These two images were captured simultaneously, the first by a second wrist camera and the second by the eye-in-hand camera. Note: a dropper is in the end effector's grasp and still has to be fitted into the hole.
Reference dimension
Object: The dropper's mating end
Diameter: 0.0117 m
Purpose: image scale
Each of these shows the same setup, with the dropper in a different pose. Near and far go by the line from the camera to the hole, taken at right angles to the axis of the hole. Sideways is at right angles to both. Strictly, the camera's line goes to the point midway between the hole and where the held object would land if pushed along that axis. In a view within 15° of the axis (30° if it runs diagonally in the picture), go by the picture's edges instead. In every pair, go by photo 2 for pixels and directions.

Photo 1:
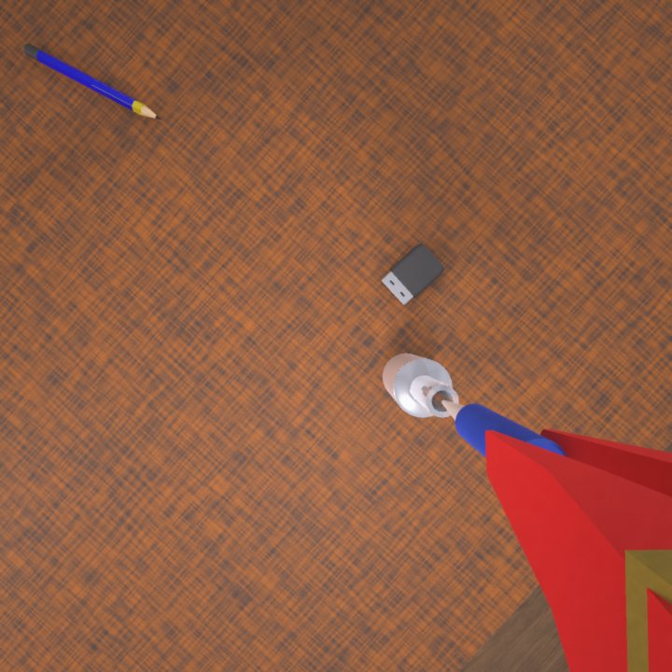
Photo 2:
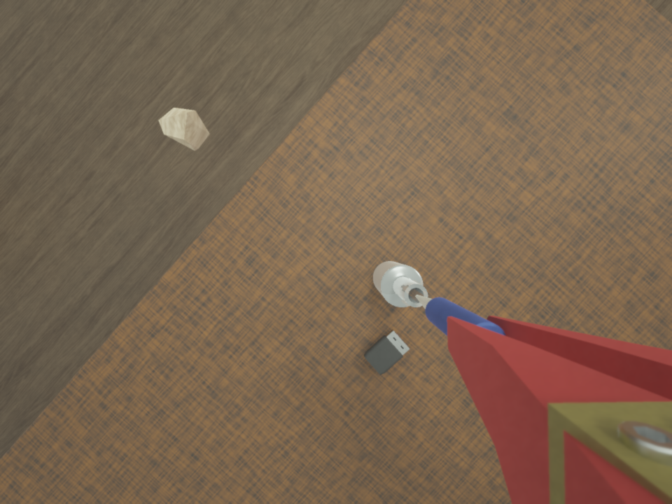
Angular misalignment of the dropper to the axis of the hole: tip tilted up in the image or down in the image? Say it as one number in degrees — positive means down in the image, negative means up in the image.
0.0
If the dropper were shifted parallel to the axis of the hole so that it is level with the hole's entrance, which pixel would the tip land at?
[416, 295]
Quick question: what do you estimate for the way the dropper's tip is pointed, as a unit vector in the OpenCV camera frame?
[0.02, 0.00, 1.00]
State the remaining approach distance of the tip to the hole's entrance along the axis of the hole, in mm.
2.9 mm

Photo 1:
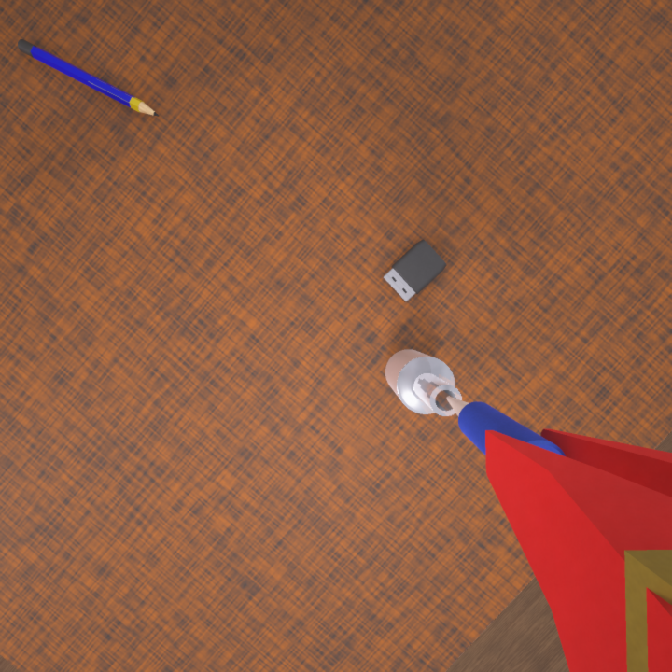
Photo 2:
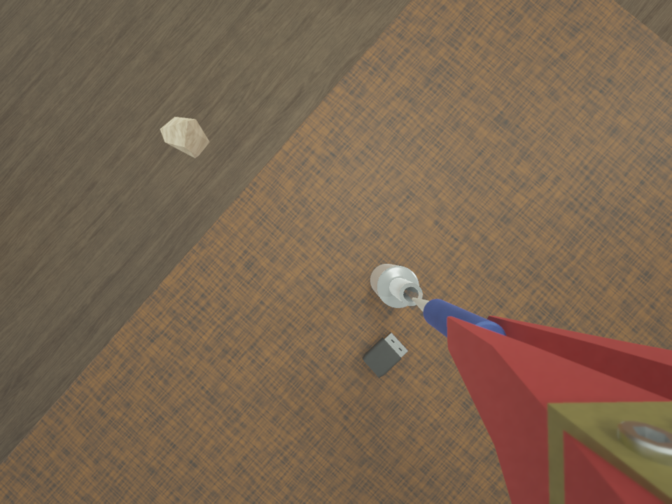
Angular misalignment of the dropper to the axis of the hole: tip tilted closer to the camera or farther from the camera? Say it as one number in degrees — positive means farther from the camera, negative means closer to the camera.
-1.6
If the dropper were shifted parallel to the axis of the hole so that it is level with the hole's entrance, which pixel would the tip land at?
[411, 297]
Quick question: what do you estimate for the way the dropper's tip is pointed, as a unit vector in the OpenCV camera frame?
[-0.01, 0.02, 1.00]
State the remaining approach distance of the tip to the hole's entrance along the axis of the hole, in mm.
6.6 mm

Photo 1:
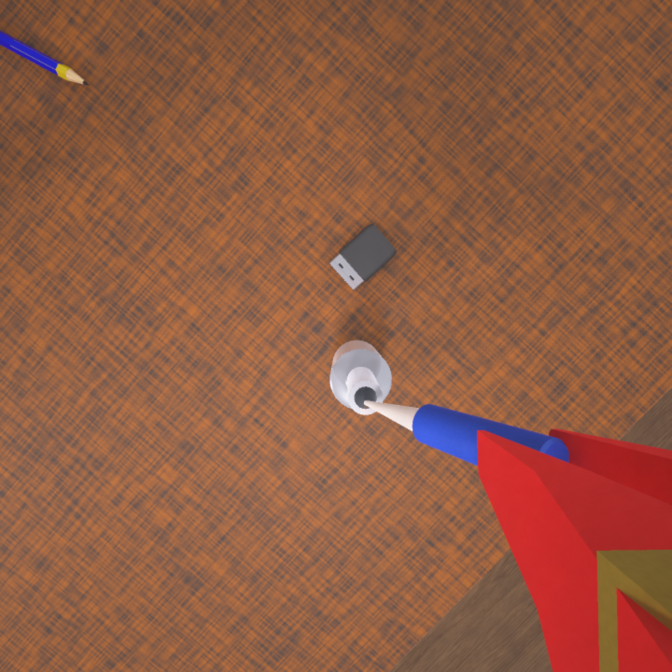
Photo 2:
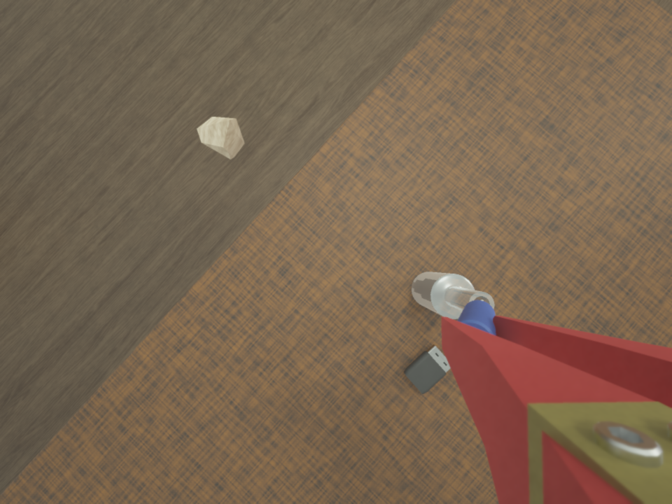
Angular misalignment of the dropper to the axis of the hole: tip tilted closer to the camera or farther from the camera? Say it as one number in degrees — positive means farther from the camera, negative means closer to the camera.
+27.7
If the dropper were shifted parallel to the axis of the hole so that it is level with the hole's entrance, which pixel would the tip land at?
[481, 301]
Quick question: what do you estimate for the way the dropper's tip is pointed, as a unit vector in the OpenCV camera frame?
[0.50, 0.02, 0.86]
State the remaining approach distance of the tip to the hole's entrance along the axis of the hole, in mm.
0.7 mm
